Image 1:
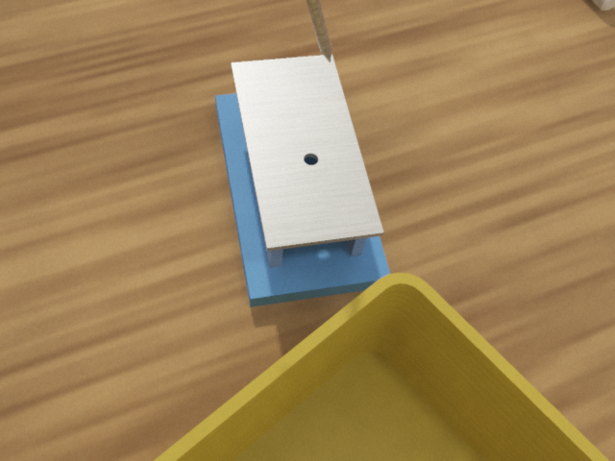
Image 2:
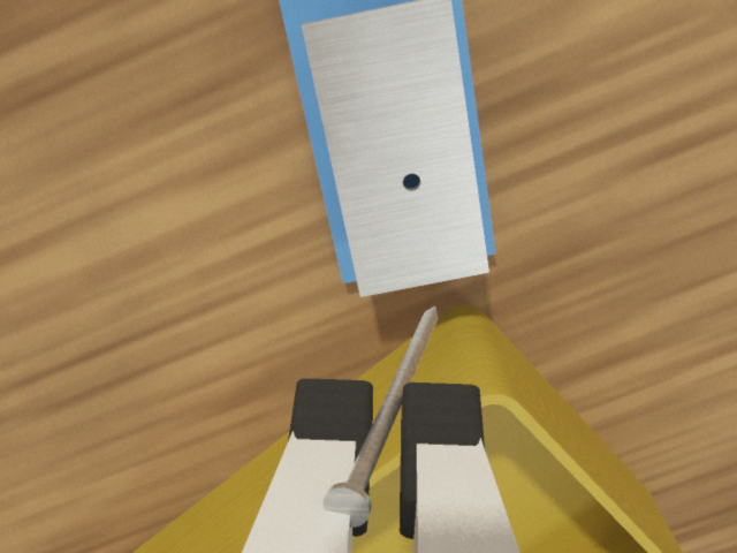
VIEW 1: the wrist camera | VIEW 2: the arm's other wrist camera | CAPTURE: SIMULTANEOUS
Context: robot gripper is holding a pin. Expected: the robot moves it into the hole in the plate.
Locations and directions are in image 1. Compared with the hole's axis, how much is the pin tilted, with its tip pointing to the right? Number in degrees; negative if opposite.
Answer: 17.9
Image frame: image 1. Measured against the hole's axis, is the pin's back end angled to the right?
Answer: no
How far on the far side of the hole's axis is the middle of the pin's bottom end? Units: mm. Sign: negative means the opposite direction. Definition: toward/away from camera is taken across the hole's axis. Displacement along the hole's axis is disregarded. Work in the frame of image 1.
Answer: -7.3
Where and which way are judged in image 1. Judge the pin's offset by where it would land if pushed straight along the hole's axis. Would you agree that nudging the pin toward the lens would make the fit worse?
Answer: Yes
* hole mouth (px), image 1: [311, 159]
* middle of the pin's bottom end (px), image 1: [329, 62]
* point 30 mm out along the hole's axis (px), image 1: [323, 79]
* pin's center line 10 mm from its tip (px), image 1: [319, 24]
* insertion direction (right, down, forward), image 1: [-0.09, 0.50, 0.86]
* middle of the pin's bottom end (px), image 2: [434, 307]
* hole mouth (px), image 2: [411, 182]
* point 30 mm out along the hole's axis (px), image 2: [428, 236]
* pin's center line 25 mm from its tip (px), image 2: [401, 382]
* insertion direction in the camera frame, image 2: [-0.05, -0.43, 0.90]
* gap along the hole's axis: 43.0 mm
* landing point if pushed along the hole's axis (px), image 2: [409, 214]
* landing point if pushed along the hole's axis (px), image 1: [310, 182]
